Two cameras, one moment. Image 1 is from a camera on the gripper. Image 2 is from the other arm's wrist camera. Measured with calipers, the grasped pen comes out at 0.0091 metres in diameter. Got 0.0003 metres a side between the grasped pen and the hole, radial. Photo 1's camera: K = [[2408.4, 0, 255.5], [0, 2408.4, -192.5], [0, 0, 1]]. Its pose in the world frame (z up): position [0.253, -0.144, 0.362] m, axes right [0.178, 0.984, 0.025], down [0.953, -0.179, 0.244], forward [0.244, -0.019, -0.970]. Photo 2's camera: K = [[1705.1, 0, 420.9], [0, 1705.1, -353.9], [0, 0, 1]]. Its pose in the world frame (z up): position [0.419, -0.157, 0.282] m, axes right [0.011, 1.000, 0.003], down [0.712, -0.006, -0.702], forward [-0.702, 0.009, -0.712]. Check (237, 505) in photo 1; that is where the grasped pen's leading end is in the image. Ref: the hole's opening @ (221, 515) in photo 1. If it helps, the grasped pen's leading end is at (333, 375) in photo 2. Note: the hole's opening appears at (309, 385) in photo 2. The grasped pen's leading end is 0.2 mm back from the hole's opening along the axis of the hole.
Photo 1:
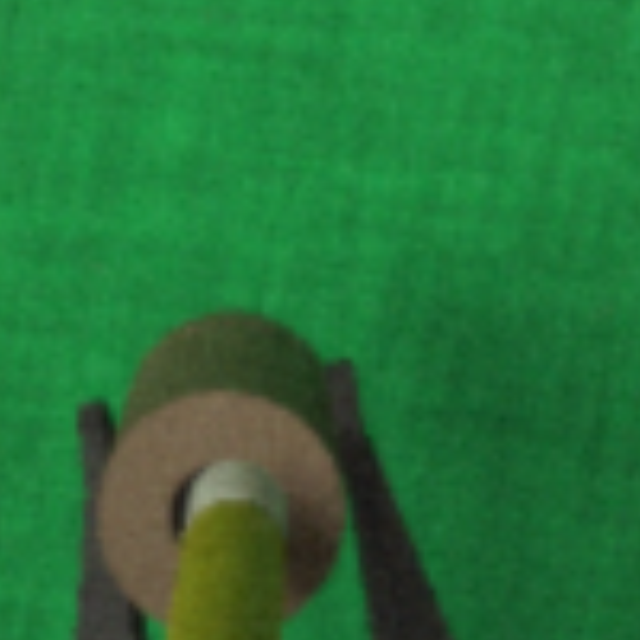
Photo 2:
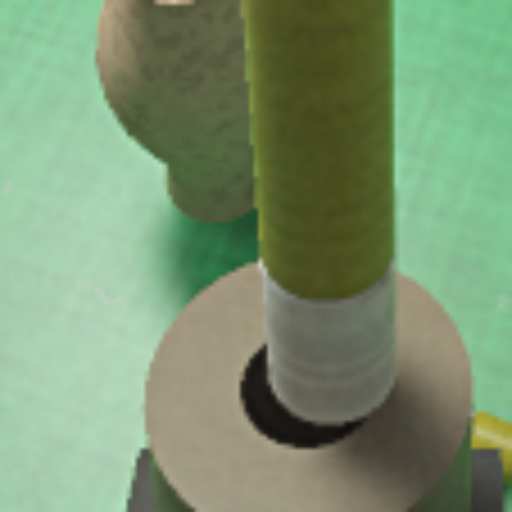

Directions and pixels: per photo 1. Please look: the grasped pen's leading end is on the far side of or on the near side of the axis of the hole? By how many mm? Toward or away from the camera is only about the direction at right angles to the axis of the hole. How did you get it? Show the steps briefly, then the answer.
Photo 1: leading end at (237, 505), hole at (221, 515)
Photo 2: leading end at (333, 375), hole at (309, 385)
Let g be the gap along the axis, d the offset away from photo 1's camera, and s the offset to the right in photo 1
s ≈ 1.4 mm
In photo 1 it looks -1.1 mm out along the axis: 0.28 g + 0.96 d - 0.01 s = -1.1
In photo 2 it looks 0.5 mm out along the axis: 0.59 g - 0.75 d - 0.3 s = 0.5
Solving: g = 0.1 mm, d = -1.2 mm
So: 1.2 mm to the near side
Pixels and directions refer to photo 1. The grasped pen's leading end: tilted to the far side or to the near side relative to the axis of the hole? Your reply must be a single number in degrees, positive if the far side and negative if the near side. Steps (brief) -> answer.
If it were straight, the grasped pen would be seen about 16° from end-on
It's seen about 16° from end-on
Its rear end leans 16 - 16 = 0°
So: 0
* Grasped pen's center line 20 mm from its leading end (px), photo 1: (231, 572)
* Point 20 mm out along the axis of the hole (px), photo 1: (213, 583)
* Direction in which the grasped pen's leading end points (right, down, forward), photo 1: [0.02, 0.00, 1.00]
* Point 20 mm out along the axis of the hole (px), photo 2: (298, 189)
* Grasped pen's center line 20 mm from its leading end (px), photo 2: (325, 179)
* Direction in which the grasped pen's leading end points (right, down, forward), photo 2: [0.00, 0.86, 0.51]
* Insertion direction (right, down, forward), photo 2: [0.00, 0.86, 0.51]
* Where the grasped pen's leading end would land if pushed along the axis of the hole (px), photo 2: (333, 376)
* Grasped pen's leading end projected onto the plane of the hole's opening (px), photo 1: (237, 504)
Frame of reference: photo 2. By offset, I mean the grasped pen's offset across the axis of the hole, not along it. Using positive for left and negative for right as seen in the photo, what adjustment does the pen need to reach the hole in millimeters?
+1.8 mm
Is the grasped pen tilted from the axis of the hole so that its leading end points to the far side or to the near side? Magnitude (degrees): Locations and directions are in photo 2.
0 degrees
